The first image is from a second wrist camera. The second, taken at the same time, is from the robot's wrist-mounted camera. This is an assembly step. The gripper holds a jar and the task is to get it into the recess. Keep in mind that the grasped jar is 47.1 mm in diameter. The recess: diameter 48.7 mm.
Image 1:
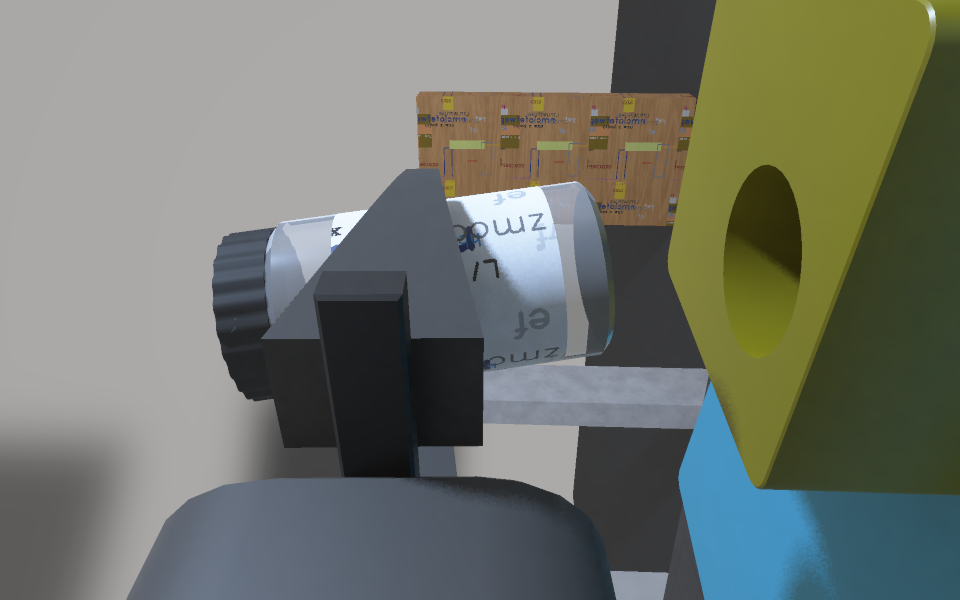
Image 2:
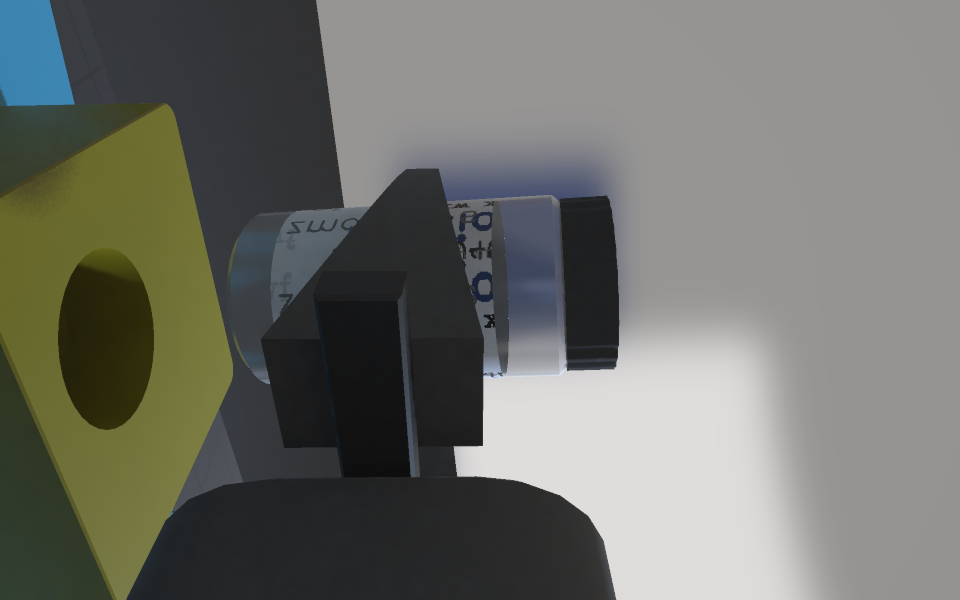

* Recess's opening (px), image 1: (756, 262)
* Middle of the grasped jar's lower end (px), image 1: (592, 267)
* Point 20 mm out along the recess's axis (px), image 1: (677, 260)
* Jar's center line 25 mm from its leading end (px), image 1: (501, 280)
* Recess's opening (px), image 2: (112, 338)
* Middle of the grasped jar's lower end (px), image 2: (266, 299)
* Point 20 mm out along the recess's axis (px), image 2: (189, 334)
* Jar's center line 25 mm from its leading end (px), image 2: (354, 294)
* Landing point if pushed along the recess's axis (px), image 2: (116, 304)
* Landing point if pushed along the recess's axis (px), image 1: (742, 270)
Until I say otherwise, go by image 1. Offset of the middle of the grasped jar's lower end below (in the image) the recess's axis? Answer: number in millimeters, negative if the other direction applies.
2.3
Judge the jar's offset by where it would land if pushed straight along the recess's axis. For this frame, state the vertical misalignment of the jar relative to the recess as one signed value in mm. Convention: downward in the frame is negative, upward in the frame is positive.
-2.3 mm
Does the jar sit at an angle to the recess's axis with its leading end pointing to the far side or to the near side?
Far side
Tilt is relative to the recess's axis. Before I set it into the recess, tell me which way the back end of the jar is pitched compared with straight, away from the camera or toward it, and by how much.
Toward the camera by 5°
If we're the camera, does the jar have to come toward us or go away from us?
toward us
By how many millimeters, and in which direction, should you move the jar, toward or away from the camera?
9.1 mm toward the camera
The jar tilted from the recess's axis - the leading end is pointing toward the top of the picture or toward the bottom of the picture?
Up
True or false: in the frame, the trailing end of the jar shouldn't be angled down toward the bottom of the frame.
True
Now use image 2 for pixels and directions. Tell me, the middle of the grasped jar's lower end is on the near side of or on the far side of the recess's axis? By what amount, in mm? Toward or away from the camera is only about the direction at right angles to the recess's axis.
Far side, 2.5 mm
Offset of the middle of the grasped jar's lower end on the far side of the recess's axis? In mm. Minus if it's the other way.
2.5
